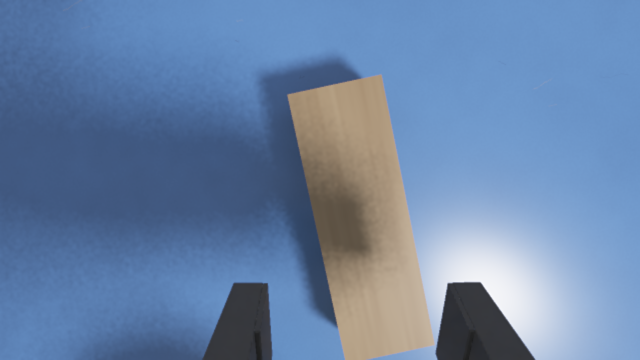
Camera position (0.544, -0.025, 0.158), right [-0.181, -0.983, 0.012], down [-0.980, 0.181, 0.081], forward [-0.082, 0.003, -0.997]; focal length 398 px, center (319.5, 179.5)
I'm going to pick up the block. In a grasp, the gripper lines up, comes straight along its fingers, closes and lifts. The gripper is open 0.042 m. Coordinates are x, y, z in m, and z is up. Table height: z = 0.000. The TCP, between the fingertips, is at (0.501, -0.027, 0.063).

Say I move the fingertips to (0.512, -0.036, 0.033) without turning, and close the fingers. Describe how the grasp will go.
The fingers miss it, and close on air.

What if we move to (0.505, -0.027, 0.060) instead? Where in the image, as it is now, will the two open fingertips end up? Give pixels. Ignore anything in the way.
(268, 298) and (434, 297)

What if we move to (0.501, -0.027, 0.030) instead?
(281, 276) and (409, 276)
